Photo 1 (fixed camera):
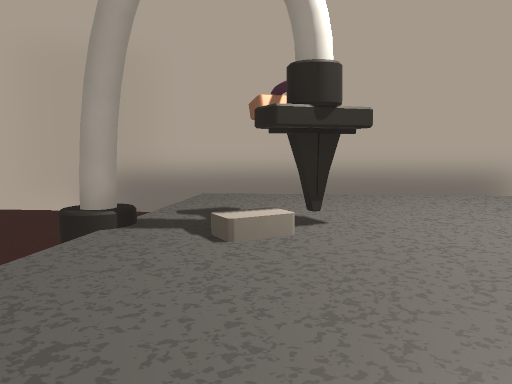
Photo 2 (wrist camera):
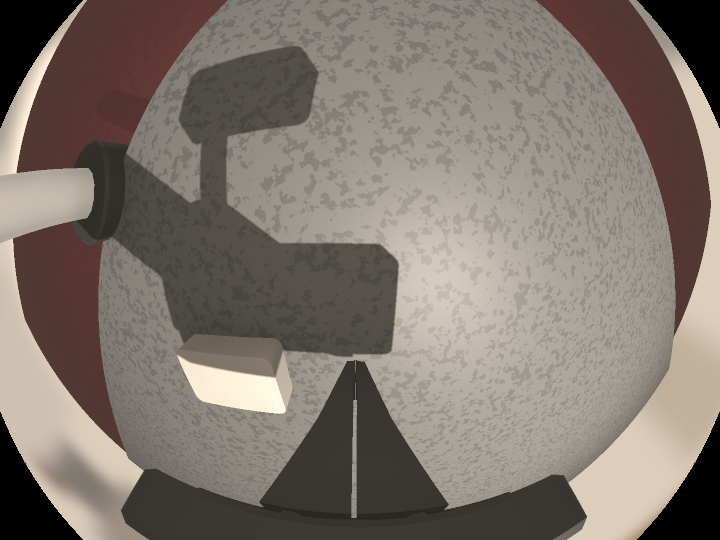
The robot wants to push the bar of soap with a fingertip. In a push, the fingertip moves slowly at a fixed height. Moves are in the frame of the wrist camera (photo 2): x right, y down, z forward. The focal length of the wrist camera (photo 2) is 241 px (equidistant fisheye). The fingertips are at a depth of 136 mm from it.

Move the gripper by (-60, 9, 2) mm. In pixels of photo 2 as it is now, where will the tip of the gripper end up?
(263, 374)

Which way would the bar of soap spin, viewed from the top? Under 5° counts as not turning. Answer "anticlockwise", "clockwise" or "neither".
neither

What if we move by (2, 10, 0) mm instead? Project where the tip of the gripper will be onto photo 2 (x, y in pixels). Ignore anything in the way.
(359, 383)

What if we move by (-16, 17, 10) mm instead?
(331, 385)

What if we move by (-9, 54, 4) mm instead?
(342, 434)
